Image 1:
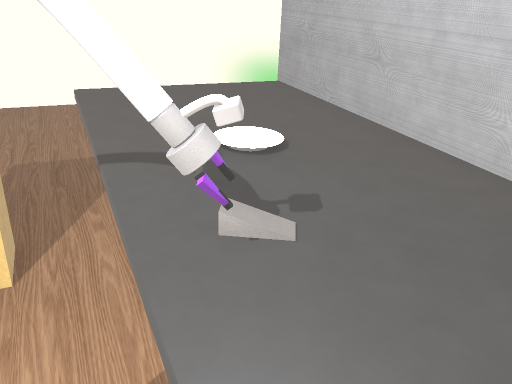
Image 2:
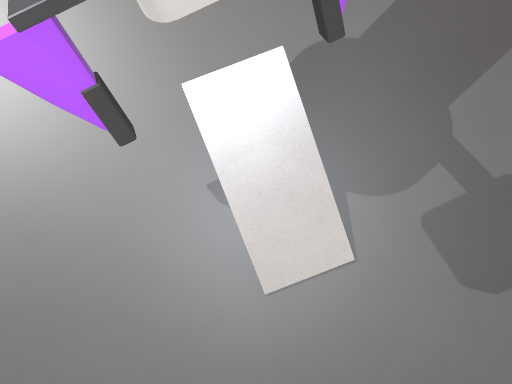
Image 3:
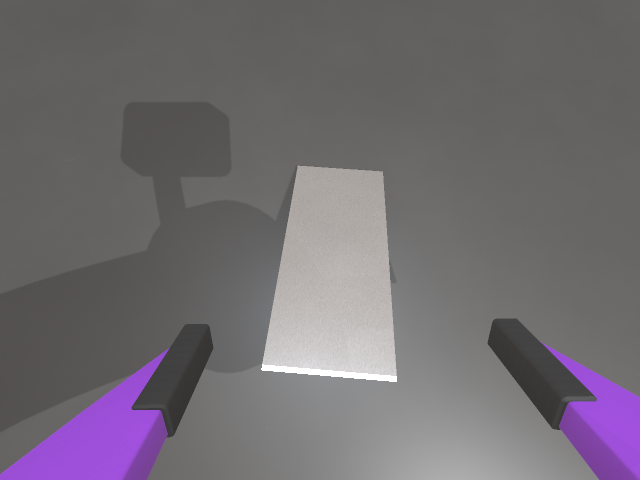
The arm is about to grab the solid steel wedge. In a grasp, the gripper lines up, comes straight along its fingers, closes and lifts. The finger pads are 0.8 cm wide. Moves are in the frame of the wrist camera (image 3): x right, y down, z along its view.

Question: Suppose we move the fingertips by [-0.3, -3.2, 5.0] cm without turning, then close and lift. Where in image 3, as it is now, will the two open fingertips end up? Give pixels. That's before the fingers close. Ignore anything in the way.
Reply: [241, 239] and [426, 236]

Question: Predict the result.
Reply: A finger catches its edge, and pushes it aside.

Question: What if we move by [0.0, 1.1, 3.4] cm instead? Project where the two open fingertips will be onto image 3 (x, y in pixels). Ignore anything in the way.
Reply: [239, 336] and [445, 332]
